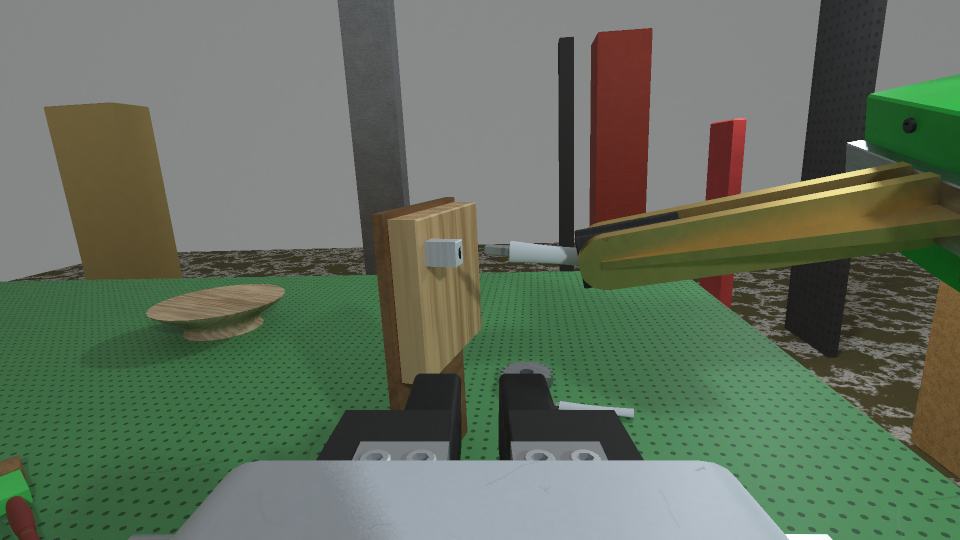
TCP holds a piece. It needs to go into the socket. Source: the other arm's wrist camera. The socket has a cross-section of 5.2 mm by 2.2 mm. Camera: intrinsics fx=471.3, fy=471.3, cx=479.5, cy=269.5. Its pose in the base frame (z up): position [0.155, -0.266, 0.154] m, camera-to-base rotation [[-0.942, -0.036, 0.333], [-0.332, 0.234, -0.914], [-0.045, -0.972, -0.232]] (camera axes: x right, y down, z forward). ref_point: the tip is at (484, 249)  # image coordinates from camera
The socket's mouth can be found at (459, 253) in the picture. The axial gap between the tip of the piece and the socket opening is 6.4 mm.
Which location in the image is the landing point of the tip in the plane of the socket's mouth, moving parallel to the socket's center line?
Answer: (469, 249)

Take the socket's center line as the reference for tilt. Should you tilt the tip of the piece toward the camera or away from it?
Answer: away

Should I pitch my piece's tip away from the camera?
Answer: Yes.

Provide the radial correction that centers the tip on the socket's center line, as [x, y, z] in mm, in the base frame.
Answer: [0.0, 11.1, 0.7]

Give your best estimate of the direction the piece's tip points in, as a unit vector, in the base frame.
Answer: [1.00, 0.05, 0.06]

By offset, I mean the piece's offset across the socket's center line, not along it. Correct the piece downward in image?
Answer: Yes

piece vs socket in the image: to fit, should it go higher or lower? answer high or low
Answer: low

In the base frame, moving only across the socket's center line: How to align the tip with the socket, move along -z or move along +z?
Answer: +z

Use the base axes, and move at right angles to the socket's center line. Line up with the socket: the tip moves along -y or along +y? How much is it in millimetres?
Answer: +y, 11.1 mm

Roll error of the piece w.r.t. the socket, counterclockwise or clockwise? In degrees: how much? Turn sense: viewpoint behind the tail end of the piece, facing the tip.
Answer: Can't tell exactly from this view: probably between 13 deg clockwise and 30 deg counterclockwise. A closer look or another angle would help.

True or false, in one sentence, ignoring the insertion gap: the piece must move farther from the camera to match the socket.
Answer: False, it must not move farther from the camera.

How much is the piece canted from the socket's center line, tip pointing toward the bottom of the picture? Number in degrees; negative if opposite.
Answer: -3

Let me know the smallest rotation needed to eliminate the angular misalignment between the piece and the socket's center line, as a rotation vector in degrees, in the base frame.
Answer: [0, 4, -3]
